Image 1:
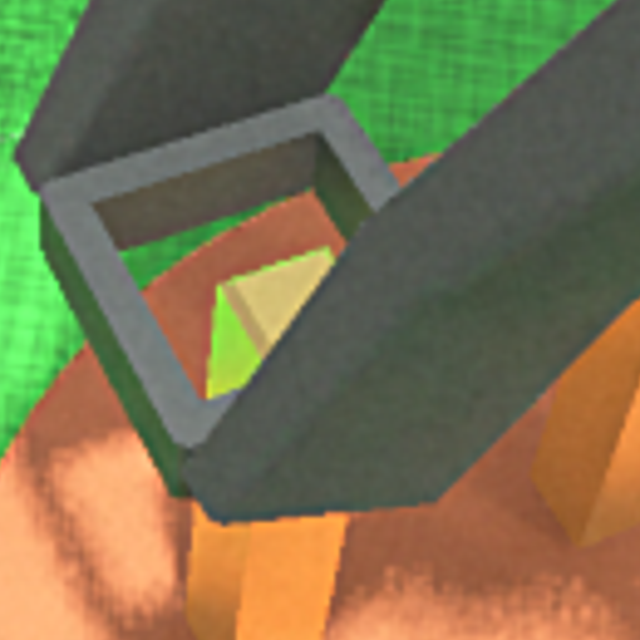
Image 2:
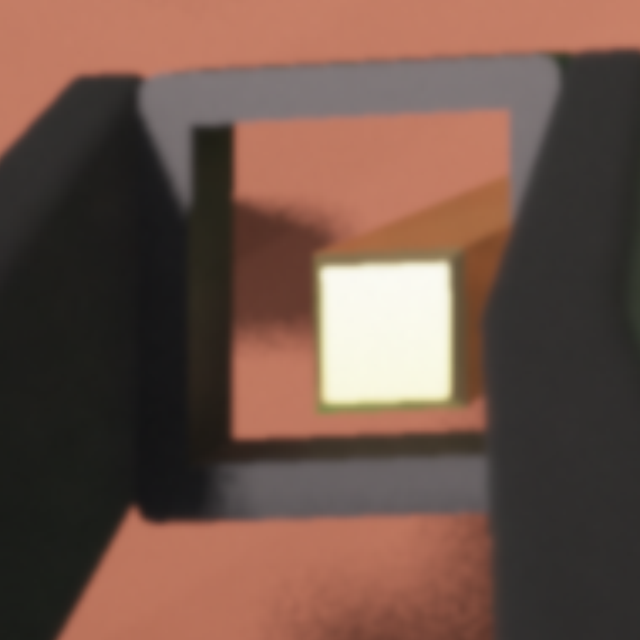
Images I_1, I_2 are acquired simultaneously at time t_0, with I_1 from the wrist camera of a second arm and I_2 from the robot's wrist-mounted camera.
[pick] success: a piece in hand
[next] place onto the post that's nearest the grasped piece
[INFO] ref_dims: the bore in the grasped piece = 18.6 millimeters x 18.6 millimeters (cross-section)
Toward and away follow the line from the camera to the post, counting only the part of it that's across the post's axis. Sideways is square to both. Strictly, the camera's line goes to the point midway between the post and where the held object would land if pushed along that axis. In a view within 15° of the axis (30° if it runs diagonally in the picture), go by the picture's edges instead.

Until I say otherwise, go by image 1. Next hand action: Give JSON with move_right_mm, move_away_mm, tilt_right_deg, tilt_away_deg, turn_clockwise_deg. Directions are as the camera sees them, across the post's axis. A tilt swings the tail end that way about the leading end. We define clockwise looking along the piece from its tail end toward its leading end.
{"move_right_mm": 3.2, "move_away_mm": 1.9, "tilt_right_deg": 0, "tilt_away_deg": 0, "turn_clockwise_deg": 0}
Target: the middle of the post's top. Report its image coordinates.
(301, 303)
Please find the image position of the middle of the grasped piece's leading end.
(256, 316)
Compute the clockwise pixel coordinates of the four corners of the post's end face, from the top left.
(234, 282), (323, 251), (369, 325), (279, 357)
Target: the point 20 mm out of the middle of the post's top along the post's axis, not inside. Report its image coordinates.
(329, 122)
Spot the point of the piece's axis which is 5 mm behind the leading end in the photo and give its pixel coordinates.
(261, 274)
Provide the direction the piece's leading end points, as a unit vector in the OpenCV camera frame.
[-0.09, 0.64, 0.76]
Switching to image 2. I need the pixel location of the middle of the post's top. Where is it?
(385, 332)
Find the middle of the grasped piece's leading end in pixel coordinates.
(386, 268)
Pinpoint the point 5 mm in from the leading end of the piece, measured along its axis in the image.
(360, 281)
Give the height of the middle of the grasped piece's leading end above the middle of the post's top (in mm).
0.2 mm
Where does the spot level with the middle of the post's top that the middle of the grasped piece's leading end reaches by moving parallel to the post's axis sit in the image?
(387, 268)
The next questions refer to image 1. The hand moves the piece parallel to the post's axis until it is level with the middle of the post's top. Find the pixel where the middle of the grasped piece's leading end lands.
(256, 318)
